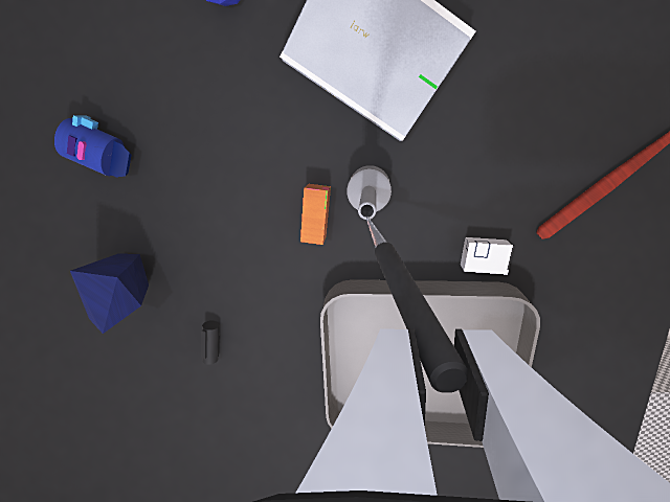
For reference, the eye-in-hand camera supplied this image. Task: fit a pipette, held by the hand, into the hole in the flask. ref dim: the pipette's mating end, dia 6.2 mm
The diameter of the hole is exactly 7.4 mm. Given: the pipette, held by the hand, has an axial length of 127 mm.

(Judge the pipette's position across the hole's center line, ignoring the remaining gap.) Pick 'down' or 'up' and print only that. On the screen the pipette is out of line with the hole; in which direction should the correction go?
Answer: up

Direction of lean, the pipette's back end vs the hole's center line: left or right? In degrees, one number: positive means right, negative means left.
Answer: 10
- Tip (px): (366, 217)
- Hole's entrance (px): (367, 211)
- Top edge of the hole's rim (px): (367, 204)
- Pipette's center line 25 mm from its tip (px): (374, 231)
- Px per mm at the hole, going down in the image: 1.7
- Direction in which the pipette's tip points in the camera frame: [-0.06, -0.38, 0.92]
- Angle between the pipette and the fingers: 10 degrees
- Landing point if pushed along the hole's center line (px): (366, 217)
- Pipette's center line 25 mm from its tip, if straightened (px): (365, 230)
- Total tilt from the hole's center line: 10 degrees
